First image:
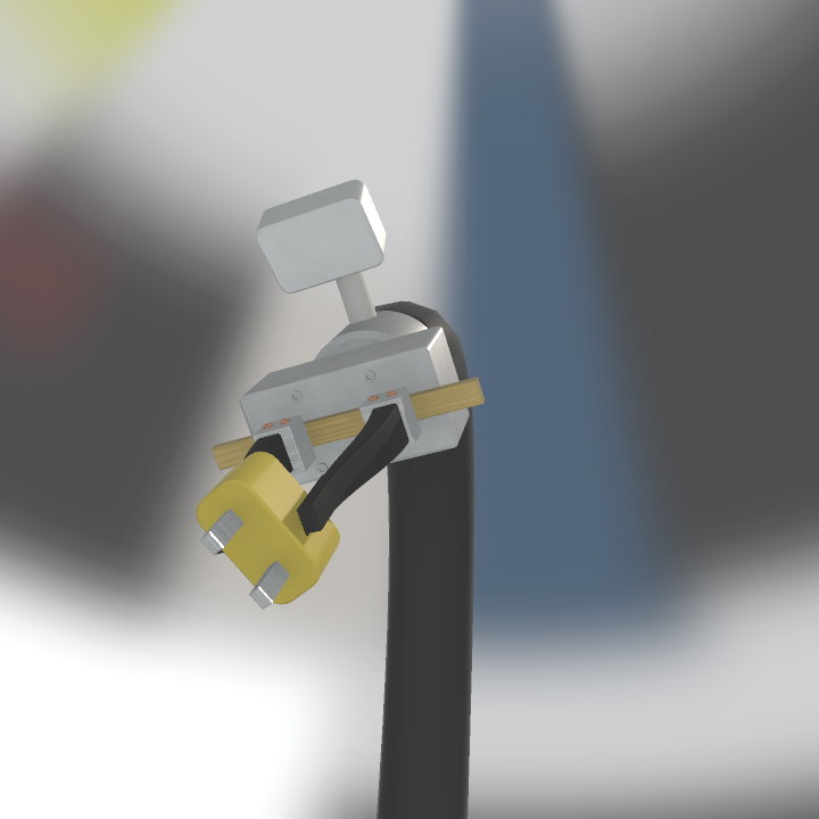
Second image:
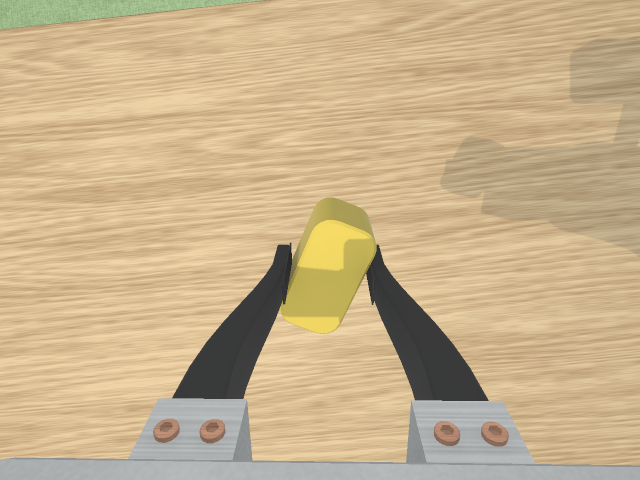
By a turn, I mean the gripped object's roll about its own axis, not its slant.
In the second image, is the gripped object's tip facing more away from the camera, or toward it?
away
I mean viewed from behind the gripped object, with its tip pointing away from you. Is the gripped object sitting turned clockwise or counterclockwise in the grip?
clockwise
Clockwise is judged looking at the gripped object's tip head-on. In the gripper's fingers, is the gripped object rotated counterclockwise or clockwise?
counterclockwise
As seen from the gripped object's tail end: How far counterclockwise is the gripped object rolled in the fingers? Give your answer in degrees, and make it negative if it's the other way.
-23
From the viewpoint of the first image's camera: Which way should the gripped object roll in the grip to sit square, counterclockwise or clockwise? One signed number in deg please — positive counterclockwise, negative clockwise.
-23
